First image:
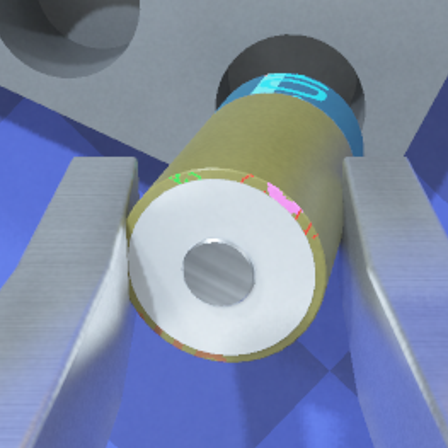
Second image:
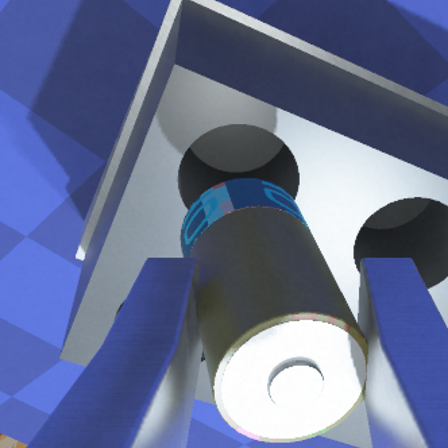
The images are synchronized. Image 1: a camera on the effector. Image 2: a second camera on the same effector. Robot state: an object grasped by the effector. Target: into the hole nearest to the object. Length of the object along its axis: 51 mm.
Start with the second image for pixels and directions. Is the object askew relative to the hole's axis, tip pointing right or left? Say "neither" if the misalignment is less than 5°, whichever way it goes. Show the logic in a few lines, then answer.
Tip at (242, 235)
50 mm back along its center line: (294, 382)
If it were straight, that would be at (250, 396)
The difference has a component of 44.5 px right
At about 6.34 px/mm, that's 44.5 / 6.34 = 7.0 mm
Its rear end leans asin(7.0 / 50) = 8° that way, so its tip points left
Final answer: Left
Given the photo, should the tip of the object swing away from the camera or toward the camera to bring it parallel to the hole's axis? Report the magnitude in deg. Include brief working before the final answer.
If it were straight, the object would be seen about 31° from end-on
It's seen about 29° from end-on
Its rear end leans 31 - 29 = 2° toward the camera, so its tip points away from the camera
Final answer: Toward, 2°
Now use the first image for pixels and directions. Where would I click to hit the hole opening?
(289, 109)
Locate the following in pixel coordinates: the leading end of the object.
(286, 149)
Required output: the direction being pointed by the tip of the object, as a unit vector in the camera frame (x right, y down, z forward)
[0.20, -0.36, 0.91]
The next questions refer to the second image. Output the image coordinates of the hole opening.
(238, 181)
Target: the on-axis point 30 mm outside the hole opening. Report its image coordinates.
(242, 248)
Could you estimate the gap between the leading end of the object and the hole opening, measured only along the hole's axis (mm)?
25.9 mm
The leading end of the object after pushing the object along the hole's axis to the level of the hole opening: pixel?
(239, 178)
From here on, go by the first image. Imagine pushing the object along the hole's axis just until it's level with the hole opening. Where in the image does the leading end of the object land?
(288, 113)
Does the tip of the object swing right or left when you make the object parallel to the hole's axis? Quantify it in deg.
Left, 8°
